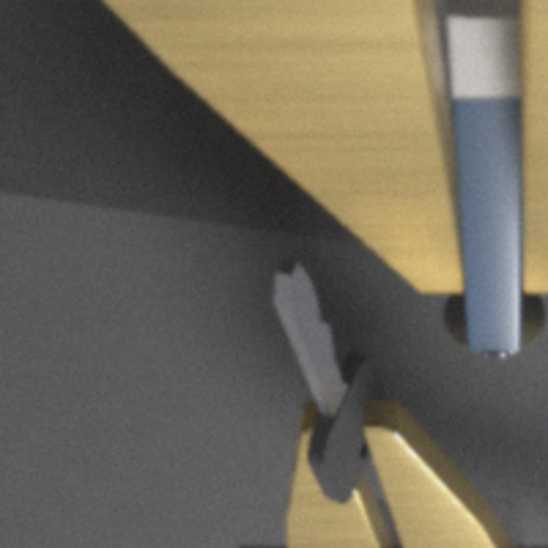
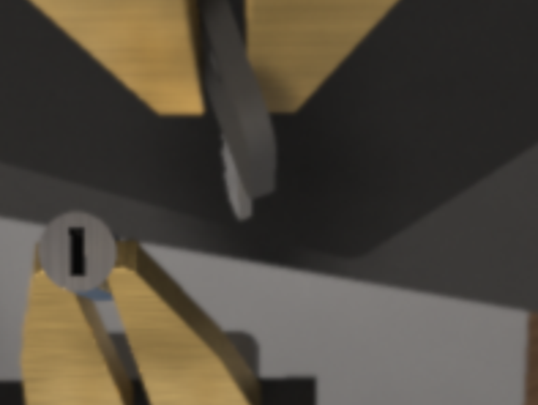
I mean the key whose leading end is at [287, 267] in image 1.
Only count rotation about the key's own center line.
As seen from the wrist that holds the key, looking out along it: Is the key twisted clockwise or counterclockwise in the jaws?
counterclockwise
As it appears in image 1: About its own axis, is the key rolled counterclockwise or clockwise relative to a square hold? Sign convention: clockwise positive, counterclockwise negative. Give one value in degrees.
20
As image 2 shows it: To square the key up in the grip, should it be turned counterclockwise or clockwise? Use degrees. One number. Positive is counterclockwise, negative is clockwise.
-20
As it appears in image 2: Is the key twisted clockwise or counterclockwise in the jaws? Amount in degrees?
counterclockwise, 20°
